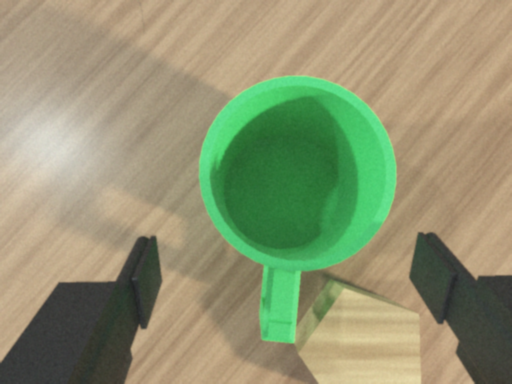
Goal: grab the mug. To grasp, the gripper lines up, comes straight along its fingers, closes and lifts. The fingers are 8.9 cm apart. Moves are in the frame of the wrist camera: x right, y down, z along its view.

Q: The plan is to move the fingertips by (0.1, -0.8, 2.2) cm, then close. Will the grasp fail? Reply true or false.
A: false
